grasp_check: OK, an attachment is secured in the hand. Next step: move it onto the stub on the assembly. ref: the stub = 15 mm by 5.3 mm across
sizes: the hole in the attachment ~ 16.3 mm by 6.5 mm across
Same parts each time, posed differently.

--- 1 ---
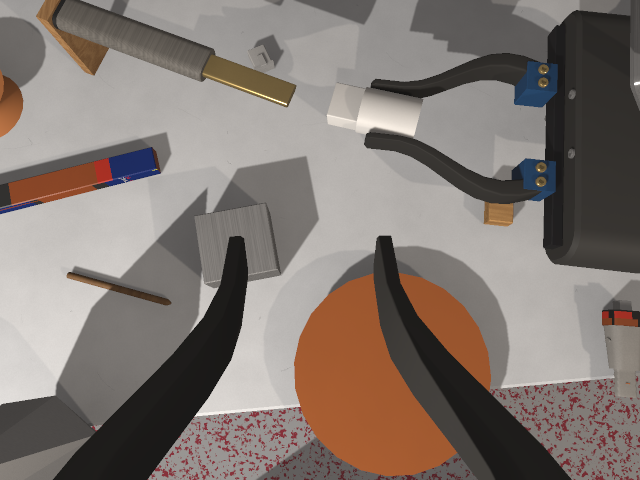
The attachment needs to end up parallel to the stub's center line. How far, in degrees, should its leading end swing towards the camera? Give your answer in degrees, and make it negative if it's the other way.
1.2
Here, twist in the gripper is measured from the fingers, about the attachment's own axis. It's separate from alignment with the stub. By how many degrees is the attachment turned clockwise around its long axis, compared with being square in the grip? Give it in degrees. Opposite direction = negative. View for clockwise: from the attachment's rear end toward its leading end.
0.9
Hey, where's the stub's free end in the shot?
[291, 96]
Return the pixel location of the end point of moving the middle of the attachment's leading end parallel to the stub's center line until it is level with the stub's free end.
[291, 88]
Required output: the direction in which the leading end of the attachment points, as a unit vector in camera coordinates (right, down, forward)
[-0.96, -0.25, 0.12]

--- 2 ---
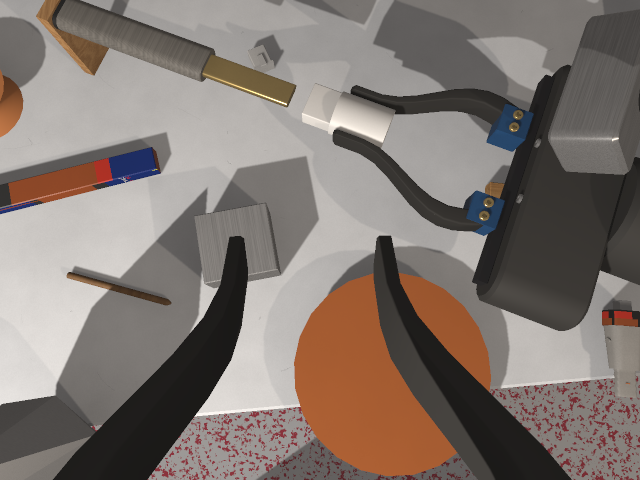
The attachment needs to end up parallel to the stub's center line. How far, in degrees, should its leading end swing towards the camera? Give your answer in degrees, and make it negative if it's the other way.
0.0
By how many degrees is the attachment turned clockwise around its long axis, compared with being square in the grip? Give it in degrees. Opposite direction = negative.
0.0
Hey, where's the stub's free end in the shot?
[291, 96]
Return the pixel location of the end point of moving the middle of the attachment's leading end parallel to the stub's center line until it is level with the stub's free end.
[291, 96]
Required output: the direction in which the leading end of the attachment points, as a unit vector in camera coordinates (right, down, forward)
[-0.93, -0.36, 0.07]

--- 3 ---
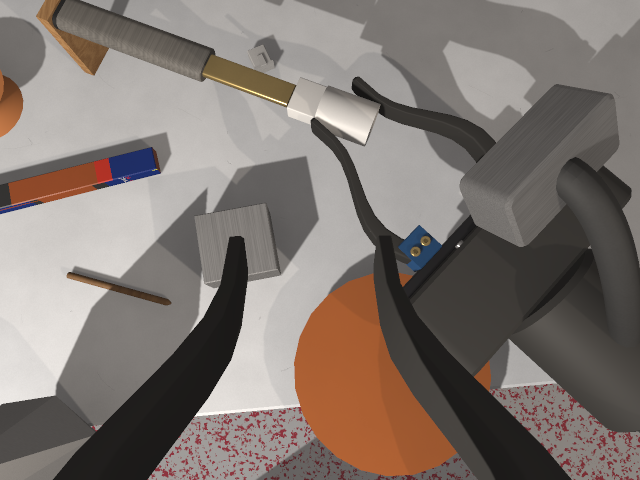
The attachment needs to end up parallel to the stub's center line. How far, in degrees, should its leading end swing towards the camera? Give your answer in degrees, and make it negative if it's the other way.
-0.1
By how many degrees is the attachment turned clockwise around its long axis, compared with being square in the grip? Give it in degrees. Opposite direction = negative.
1.4
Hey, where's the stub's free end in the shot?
[291, 96]
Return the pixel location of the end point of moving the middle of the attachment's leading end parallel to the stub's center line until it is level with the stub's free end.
[291, 95]
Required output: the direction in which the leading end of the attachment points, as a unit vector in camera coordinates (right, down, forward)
[-0.93, -0.36, 0.07]

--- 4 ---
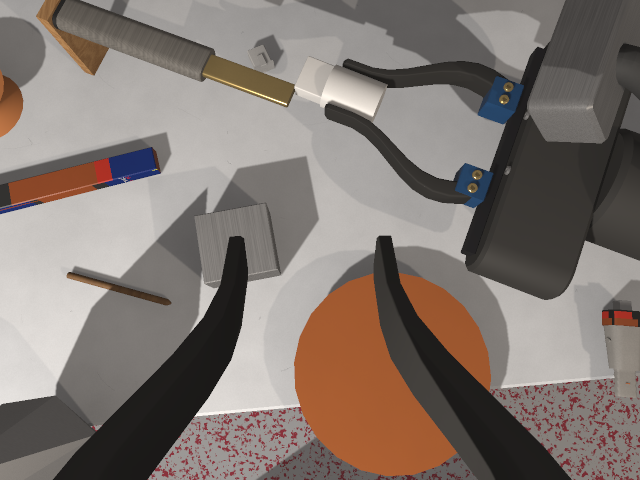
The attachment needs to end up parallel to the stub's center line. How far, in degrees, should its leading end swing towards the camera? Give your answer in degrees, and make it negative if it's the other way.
1.0
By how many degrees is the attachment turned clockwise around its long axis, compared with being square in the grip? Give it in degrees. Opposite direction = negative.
-2.5
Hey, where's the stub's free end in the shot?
[291, 96]
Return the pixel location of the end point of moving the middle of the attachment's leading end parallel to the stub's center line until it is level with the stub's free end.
[301, 75]
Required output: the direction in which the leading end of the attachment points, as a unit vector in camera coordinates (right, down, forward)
[-0.92, -0.39, 0.08]

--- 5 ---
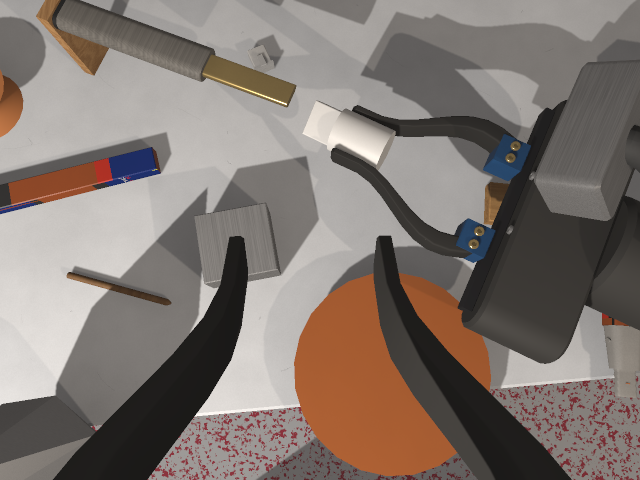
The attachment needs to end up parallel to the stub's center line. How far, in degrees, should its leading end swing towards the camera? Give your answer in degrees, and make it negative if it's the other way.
8.4
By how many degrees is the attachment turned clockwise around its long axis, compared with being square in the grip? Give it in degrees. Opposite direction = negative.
-26.4
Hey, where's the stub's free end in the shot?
[291, 96]
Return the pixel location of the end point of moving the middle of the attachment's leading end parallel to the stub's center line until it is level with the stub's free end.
[289, 109]
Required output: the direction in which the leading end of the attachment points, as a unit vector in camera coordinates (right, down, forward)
[-0.87, -0.46, 0.19]

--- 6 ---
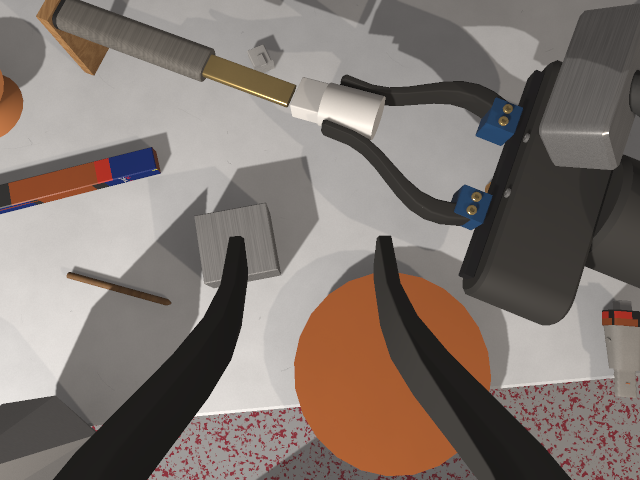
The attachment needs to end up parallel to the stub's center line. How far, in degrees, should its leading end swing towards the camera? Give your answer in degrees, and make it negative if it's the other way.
5.3
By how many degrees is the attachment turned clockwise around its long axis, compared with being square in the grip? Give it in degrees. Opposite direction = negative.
6.7
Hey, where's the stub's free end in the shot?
[291, 96]
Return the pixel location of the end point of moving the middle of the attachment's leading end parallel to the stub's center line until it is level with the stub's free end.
[291, 94]
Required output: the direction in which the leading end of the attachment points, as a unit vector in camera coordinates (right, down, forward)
[-0.94, -0.30, 0.18]
